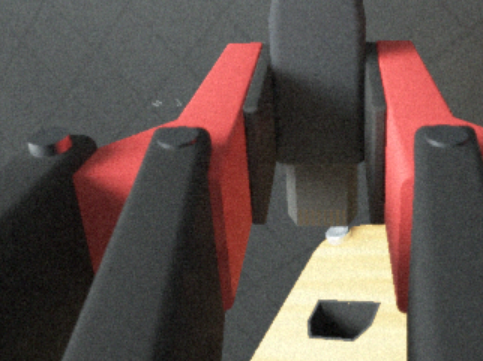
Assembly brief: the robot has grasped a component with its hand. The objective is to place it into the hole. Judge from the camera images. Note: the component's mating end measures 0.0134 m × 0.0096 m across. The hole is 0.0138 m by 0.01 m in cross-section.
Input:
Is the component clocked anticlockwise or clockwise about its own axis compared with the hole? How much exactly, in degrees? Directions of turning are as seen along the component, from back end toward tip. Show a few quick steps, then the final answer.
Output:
Across its tip, its midline runs from (288, 212) to (357, 212)
Matched to the hole, that would run from (291, 205) to (355, 219)
So it's rolled about 20° anticlockwise
Answer: 20° anticlockwise
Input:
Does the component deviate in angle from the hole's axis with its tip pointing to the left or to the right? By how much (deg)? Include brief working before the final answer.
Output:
Tip at (322, 212)
30 mm back along its center line: (319, 69)
If it were straight, that would be at (272, 72)
The difference has a component of 44.0 px to the right
At about 5.63 px/mm, that's 44.0 / 5.63 = 7.8 mm
Its back end leans asin(7.8 / 30) = 15° that way, so its tip points to the left
Answer: 15° left
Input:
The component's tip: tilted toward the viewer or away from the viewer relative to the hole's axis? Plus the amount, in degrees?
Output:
8° away
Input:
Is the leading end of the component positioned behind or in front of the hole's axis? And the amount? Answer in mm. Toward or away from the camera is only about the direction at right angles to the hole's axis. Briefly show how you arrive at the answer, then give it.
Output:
Tip at (322, 212), hole at (340, 319)
Gap along the axis ≈ 26.1 mm
Pushed straight in, it lands at (361, 317)
Its miss has a component of 5.4 px toward the viewer
Scale that way ≈ 3.24 px/mm
Offset = 5.4 / 3.24 = 1.7 mm
Answer: 1.7 mm in front
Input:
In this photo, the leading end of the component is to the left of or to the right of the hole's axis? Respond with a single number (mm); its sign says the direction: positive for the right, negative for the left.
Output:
4.3
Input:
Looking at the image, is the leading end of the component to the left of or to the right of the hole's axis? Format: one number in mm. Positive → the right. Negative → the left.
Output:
4.3
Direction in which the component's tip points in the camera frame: [0.04, 0.91, 0.40]
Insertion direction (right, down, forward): [0.32, 0.90, 0.29]
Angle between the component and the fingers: 90°
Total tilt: 17°
